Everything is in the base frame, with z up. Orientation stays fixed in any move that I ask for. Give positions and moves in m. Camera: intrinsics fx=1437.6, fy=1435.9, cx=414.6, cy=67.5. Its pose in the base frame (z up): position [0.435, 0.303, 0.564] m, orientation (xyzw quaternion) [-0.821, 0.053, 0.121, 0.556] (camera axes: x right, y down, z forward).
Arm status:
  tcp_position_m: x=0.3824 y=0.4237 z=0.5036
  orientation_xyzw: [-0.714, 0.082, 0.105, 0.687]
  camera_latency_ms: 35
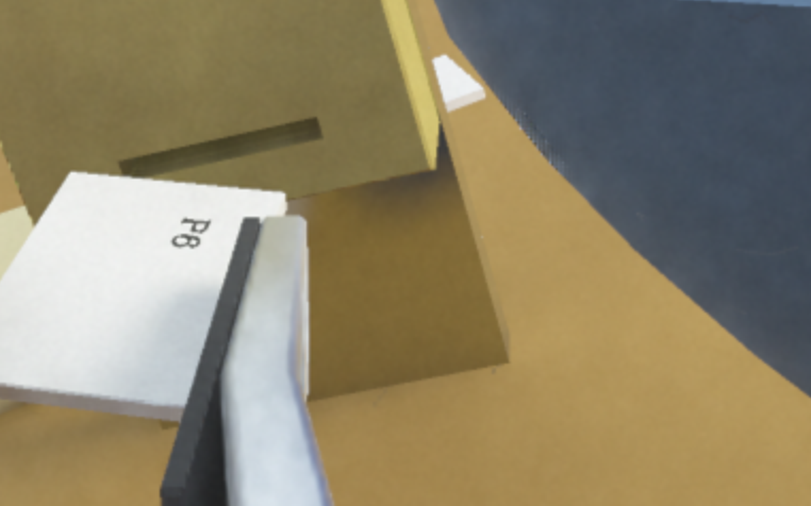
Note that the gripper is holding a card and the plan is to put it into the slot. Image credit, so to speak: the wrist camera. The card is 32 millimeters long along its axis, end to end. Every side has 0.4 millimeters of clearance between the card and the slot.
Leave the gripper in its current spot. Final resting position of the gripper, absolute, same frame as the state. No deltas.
x=0.3824 y=0.4237 z=0.5036
